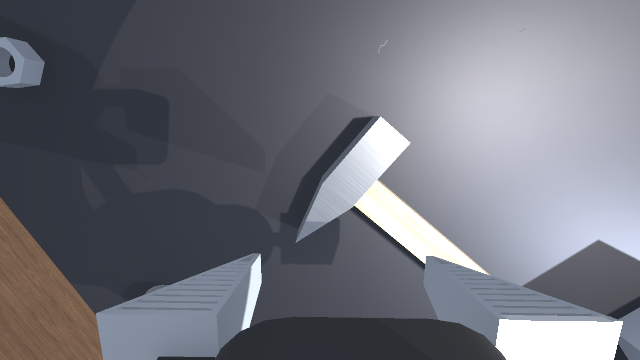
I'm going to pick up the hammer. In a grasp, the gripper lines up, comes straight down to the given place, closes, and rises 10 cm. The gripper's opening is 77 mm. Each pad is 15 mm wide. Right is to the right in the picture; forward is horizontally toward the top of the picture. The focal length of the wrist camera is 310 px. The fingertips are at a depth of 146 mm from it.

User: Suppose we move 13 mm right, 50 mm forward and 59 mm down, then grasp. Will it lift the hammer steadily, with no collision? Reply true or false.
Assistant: true
